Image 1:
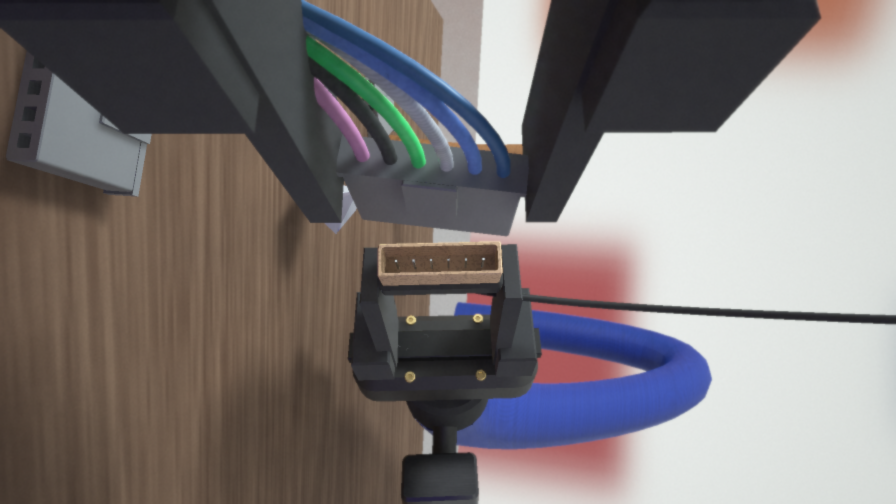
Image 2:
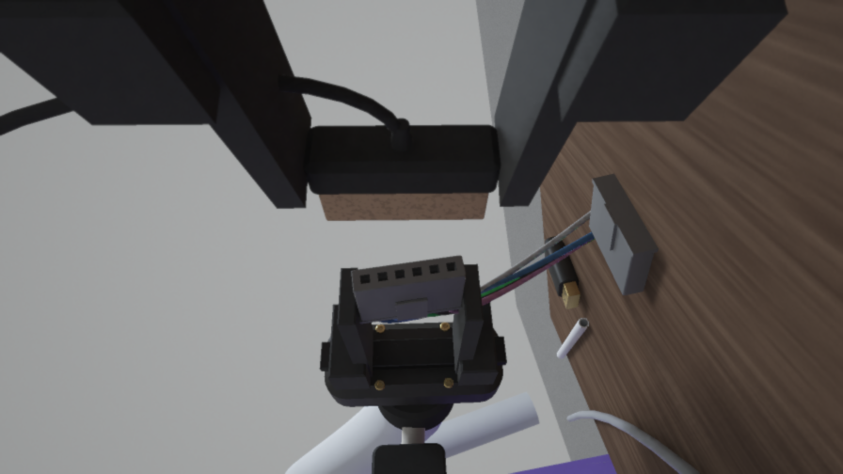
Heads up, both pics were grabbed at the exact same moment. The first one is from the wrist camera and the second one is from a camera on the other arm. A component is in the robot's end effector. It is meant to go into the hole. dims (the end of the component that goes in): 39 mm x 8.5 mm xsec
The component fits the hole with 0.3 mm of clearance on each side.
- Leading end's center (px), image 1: (436, 213)
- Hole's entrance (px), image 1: (439, 258)
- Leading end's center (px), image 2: (408, 272)
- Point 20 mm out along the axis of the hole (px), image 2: (407, 240)
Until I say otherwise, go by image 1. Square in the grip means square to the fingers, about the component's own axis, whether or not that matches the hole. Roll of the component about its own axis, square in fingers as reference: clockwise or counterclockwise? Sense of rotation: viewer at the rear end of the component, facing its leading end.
Clockwise
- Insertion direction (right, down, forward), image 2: [0.00, -0.51, -0.86]
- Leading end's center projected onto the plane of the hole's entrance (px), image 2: (404, 203)
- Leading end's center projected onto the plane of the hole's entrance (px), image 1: (440, 258)
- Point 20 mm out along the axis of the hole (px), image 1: (437, 239)
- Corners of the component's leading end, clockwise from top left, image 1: (366, 190), (511, 206), (509, 237), (360, 219)
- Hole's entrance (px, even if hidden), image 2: (405, 203)
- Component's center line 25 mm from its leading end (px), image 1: (433, 170)
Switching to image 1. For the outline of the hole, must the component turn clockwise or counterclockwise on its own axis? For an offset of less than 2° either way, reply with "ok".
Counterclockwise
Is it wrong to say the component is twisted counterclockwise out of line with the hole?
Yes
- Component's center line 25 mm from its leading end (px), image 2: (410, 302)
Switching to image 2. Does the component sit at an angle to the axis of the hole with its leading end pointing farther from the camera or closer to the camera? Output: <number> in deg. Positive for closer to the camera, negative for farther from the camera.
0
